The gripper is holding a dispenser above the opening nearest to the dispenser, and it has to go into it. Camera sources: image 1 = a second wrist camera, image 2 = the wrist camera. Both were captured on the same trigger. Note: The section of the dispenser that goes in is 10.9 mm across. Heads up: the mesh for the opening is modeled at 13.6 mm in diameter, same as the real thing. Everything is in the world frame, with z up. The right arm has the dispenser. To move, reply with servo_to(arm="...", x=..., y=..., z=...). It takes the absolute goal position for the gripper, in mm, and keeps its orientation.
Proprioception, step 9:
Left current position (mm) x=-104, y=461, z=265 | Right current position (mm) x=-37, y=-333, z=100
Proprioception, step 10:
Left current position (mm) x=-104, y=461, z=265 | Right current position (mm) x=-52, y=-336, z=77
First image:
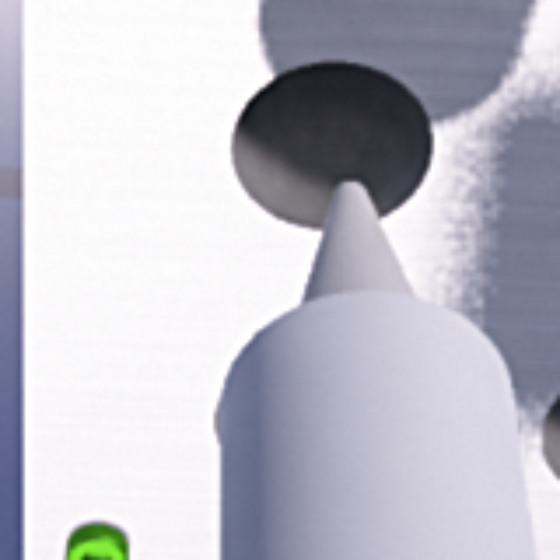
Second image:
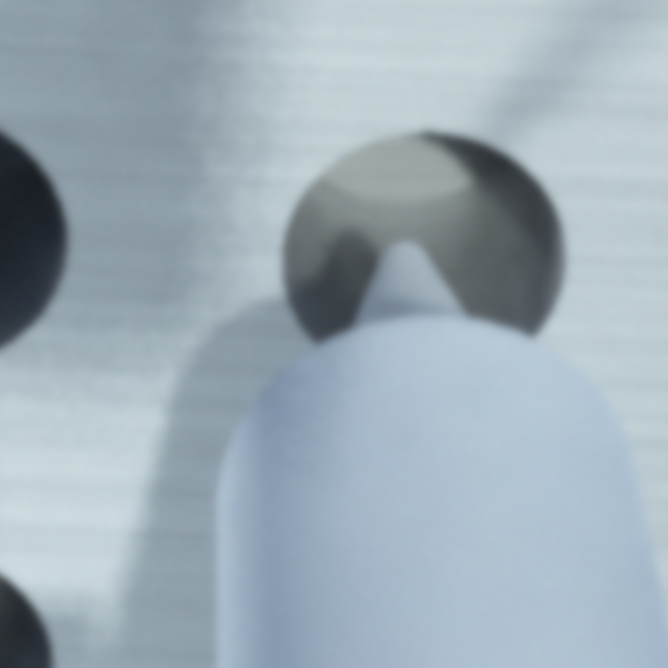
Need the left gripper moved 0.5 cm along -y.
servo_to(arm="left", x=-104, y=456, z=265)
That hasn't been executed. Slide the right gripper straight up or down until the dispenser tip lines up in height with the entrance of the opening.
servo_to(arm="right", x=-52, y=-336, z=74)
